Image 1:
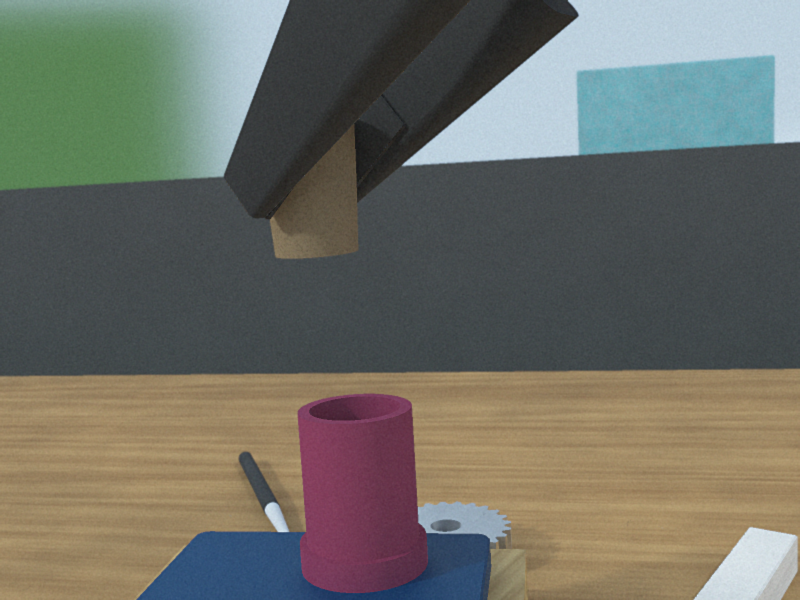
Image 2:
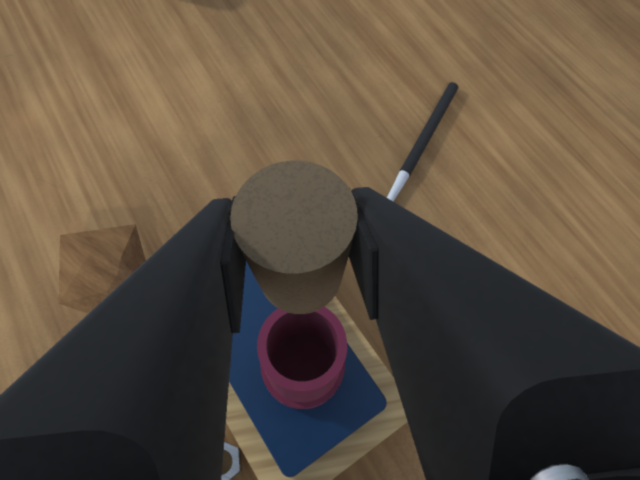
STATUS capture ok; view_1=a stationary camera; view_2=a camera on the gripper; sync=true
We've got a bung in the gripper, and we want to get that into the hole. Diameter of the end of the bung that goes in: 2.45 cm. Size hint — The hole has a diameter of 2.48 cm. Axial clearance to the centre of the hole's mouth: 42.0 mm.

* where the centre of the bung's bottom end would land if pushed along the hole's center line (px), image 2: (301, 314)
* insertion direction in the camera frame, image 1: [0.06, 0.99, 0.14]
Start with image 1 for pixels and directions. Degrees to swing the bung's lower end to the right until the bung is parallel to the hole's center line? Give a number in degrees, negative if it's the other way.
-1.1
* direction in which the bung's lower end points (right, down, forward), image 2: [0.00, 0.41, 0.91]
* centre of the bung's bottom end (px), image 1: (317, 253)
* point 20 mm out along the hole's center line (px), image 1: (349, 335)
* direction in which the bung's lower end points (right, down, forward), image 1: [0.07, 0.98, 0.16]
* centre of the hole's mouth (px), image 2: (302, 344)
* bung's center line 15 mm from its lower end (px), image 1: (312, 197)
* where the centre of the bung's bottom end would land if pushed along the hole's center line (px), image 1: (327, 403)
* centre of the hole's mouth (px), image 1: (354, 407)
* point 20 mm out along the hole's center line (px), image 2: (302, 330)
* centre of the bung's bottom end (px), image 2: (300, 274)
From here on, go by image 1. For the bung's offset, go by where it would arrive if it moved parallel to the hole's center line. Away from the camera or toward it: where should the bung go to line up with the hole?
Toward it
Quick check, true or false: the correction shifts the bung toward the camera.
True
